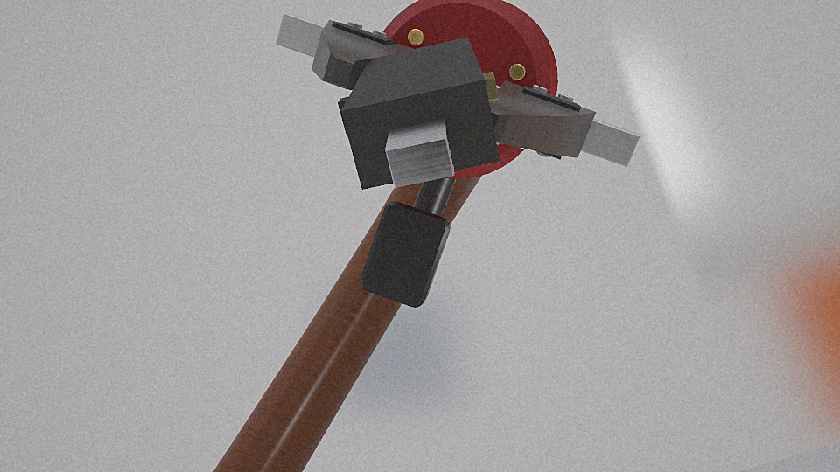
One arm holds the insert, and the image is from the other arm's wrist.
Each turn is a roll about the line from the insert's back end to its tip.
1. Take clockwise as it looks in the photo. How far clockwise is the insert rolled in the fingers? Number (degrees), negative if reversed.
-29
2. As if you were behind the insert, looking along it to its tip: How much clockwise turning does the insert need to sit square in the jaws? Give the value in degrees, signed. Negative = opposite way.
-29
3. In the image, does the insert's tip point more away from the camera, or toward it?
toward
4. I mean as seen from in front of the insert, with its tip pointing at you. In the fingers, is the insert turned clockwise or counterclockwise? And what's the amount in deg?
counterclockwise, 29°
